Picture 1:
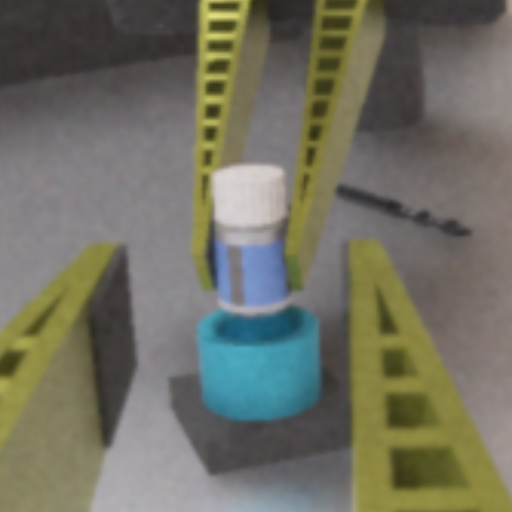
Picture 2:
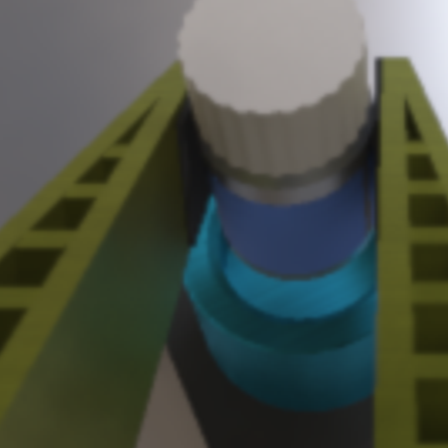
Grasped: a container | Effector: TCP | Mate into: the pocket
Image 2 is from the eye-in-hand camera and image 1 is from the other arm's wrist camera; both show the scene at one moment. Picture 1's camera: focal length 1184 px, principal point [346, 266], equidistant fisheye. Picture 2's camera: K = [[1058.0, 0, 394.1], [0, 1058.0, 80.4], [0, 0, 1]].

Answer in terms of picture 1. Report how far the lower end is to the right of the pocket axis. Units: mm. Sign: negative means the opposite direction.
0.0
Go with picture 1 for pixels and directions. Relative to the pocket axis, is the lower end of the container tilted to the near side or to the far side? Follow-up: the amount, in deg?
0°
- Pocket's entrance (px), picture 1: [257, 323]
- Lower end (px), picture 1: [256, 307]
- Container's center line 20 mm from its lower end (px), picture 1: [252, 240]
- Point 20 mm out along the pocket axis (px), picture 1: [252, 257]
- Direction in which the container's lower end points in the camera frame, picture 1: [0.03, 0.94, 0.33]
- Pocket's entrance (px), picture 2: [304, 232]
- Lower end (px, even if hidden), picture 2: [301, 216]
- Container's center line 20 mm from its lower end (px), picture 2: [288, 135]
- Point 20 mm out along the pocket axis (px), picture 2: [291, 156]
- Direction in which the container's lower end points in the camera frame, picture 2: [0.01, 0.59, 0.81]
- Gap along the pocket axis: 5.0 mm
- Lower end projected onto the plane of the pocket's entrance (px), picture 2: [304, 234]
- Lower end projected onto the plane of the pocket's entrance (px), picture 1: [257, 323]
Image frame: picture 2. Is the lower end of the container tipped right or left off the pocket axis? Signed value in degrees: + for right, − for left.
0
